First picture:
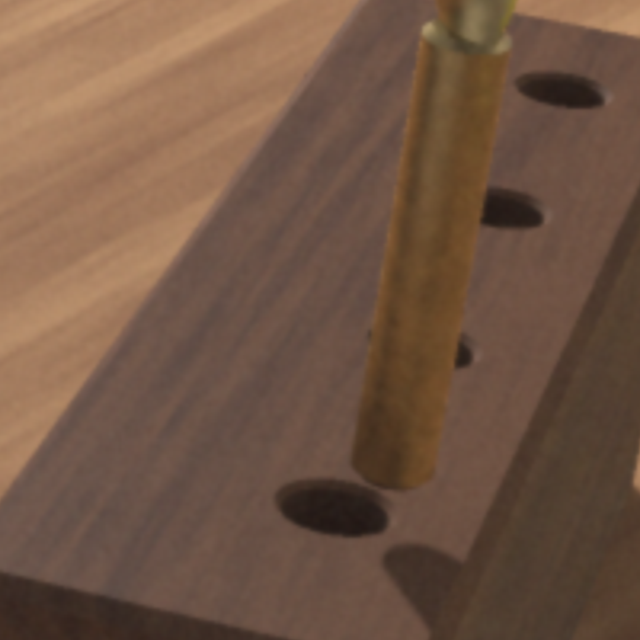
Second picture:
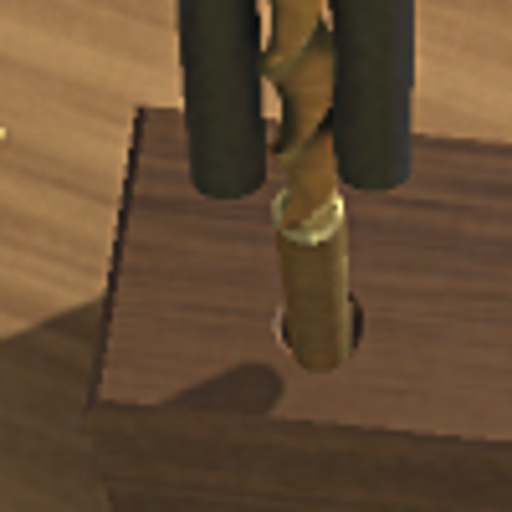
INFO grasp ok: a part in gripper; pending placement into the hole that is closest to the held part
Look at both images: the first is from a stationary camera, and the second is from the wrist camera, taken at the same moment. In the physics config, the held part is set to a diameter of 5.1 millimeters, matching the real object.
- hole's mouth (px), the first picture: (335, 507)
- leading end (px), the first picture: (390, 474)
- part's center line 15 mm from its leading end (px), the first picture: (429, 250)
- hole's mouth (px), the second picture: (319, 323)
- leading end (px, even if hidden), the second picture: (320, 344)
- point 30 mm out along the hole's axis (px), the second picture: (319, 176)
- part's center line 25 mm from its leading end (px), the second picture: (310, 228)
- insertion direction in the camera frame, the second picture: [-0.03, 0.46, 0.89]
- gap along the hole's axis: 2.8 mm
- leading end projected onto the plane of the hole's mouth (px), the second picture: (320, 356)
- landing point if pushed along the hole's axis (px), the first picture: (384, 514)

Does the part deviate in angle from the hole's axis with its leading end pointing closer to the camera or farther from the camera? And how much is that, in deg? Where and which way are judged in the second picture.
1° farther

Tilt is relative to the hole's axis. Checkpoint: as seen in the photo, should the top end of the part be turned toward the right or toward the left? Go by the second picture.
right

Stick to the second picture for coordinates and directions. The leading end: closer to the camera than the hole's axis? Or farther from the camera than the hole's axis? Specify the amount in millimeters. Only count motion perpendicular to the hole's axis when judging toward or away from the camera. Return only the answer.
3.0 mm closer

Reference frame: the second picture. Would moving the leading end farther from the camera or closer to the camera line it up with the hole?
farther
